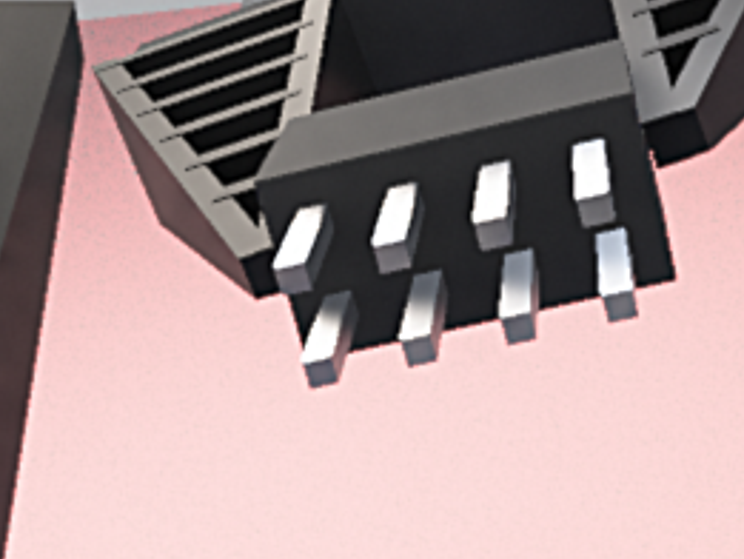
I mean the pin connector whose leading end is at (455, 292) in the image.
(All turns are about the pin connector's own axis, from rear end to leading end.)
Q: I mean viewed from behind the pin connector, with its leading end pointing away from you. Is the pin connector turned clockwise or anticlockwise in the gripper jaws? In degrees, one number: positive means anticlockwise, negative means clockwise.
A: 6
